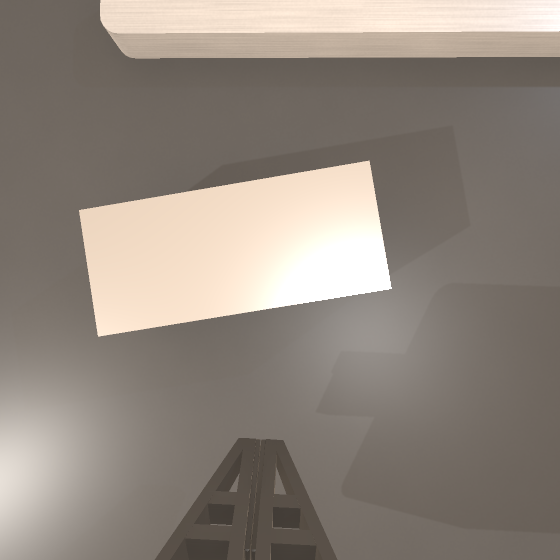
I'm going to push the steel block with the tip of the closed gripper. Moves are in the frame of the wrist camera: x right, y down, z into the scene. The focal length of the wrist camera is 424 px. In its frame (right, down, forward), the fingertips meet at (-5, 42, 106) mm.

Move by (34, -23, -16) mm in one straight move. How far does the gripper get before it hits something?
All the way
